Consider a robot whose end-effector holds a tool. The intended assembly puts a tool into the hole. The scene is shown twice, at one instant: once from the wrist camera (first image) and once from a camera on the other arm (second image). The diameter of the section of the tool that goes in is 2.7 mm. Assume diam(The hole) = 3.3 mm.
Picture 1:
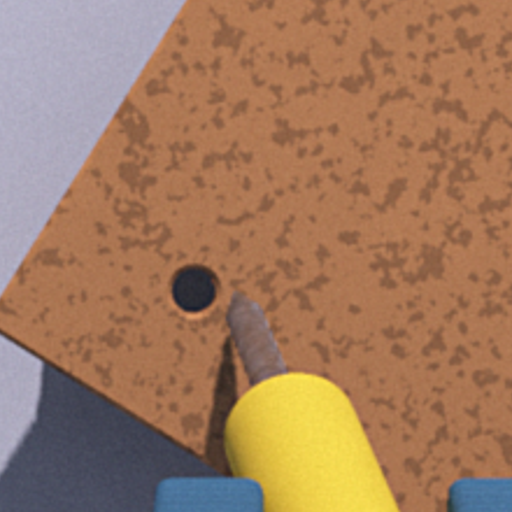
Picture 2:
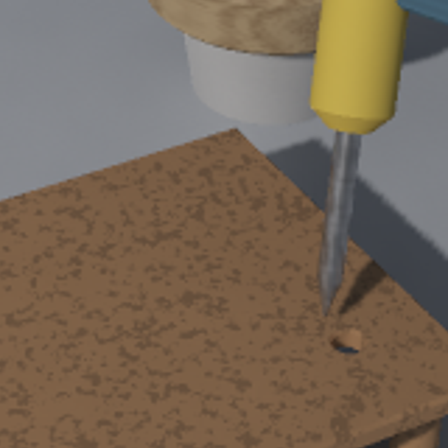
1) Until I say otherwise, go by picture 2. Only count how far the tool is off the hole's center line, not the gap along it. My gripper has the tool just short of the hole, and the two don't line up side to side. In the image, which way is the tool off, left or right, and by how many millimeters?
Left, 2.6 mm

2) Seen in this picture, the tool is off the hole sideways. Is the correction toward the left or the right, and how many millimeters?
Toward the right, 2.6 mm

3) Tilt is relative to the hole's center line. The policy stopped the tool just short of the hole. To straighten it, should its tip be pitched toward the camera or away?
Its tip should be pitched away from the camera.

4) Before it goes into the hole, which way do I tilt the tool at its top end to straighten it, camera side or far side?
Camera side

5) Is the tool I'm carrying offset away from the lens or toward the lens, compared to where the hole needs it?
It's offset away from the lens.

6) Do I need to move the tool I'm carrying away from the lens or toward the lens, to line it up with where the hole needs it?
I need to move it toward the lens.

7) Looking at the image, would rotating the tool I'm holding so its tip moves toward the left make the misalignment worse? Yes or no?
Yes

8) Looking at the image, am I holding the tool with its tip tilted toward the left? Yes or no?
Yes

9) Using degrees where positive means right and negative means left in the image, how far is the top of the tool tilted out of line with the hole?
3.5°
